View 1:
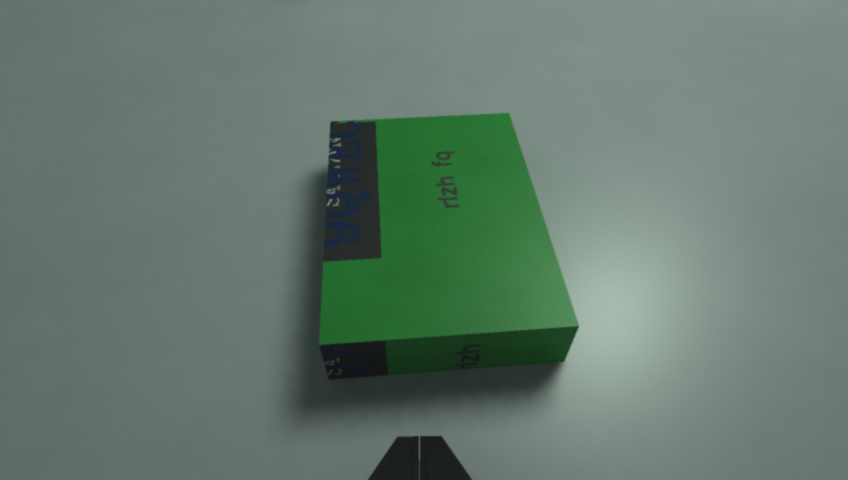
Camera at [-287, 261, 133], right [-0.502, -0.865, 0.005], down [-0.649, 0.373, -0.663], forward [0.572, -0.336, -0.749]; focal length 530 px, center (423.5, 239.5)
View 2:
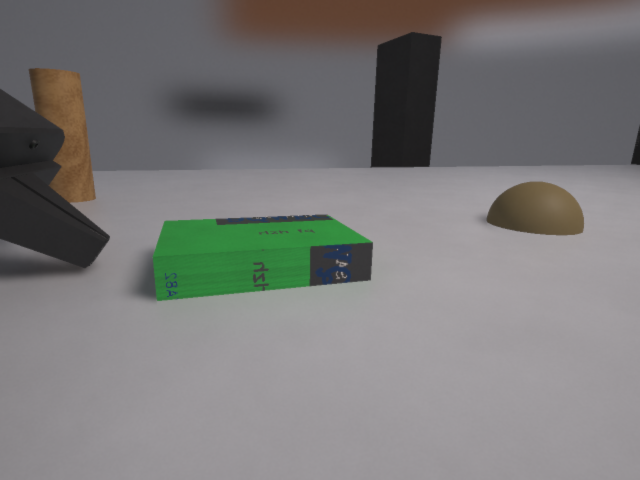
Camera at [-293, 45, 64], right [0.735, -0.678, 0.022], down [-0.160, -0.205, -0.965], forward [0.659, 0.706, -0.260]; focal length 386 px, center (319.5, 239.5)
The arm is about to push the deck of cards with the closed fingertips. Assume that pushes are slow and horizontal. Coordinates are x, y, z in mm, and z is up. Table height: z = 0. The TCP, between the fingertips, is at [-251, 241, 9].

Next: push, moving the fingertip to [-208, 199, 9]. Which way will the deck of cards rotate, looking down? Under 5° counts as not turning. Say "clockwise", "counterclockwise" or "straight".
counterclockwise

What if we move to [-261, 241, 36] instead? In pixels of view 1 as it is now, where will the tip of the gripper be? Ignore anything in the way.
[450, 466]
